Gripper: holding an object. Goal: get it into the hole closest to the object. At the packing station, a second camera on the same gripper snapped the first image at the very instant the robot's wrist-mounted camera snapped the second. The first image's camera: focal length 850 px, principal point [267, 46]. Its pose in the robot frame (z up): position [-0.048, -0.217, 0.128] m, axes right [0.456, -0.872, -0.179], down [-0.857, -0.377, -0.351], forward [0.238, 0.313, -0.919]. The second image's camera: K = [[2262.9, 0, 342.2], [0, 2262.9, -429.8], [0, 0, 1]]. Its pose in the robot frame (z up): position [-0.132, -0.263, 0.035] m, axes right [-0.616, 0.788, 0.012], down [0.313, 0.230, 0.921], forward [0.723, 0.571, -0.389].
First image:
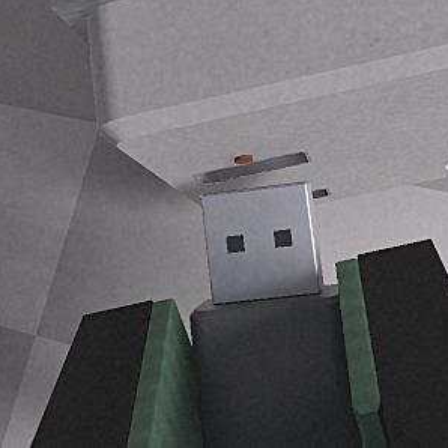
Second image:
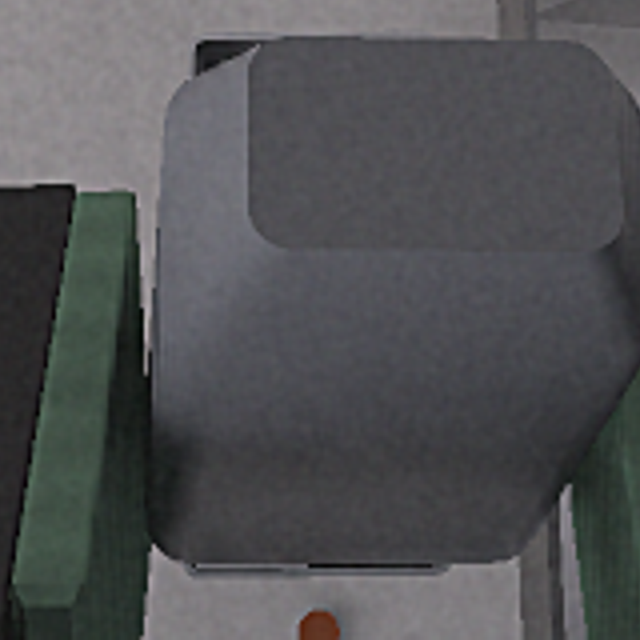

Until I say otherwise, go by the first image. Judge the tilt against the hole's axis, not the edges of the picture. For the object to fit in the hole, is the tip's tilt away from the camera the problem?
No

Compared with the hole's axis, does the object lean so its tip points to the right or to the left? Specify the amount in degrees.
Right, 2.6 degrees

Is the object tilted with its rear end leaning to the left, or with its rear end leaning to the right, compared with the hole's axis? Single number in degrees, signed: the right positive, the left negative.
-2.6

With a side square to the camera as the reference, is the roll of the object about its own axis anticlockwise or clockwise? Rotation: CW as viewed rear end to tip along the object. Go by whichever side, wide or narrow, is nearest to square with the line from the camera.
Anticlockwise
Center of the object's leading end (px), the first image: [255, 187]
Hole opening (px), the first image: [252, 168]
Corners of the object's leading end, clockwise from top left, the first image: [199, 195], [208, 193], [310, 180], [306, 181]
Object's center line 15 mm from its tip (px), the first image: [272, 325]
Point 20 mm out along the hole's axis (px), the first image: [283, 352]
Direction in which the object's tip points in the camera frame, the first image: [-0.12, -0.98, 0.14]
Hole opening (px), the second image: [317, 512]
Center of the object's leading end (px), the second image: [317, 515]
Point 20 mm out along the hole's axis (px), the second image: [317, 509]
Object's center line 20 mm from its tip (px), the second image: [357, 387]
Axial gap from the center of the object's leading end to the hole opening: 2.3 mm
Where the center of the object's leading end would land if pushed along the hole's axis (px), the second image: [317, 516]
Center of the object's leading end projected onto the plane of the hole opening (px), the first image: [252, 167]

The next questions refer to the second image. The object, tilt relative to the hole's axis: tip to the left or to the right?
Left

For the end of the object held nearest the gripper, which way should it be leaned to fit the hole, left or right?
left
